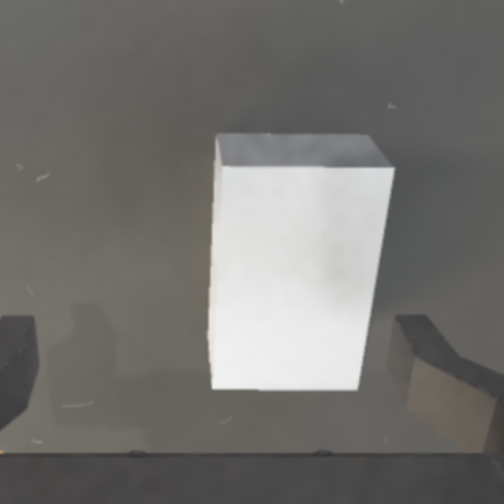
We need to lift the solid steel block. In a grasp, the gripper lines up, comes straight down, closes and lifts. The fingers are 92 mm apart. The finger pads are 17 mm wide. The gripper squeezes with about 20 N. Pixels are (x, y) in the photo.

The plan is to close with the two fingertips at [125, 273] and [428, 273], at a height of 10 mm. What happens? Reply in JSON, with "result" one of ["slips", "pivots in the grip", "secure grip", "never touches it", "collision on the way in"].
{"result": "secure grip"}
